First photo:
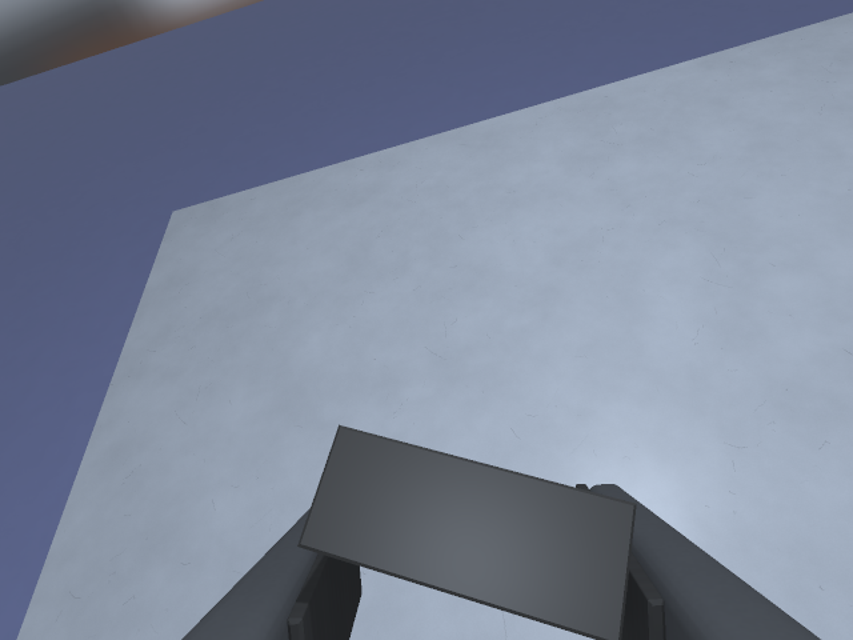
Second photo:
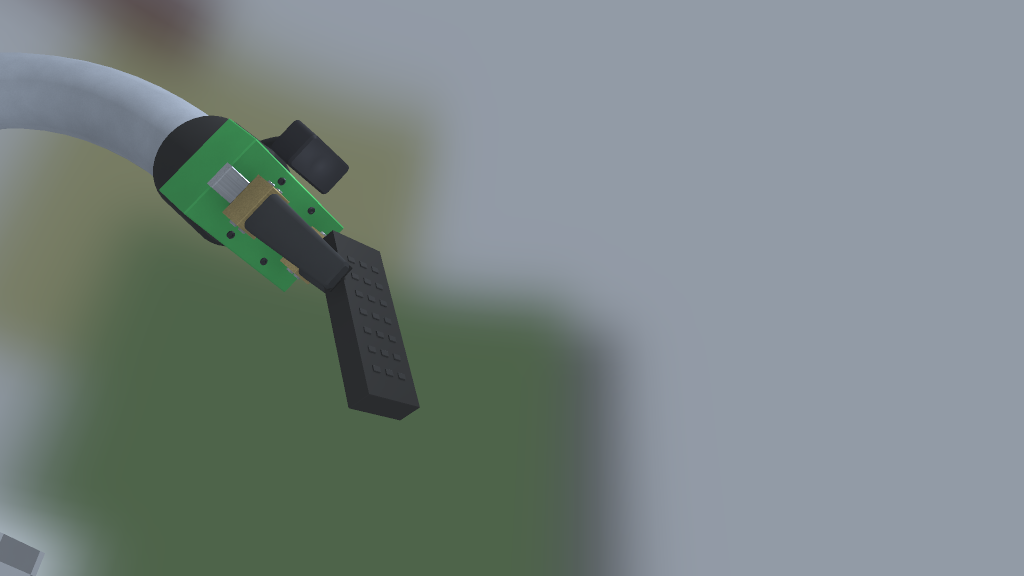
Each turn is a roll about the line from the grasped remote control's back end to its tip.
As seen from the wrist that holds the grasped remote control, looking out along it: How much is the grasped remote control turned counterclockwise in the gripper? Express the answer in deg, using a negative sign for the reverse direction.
-18
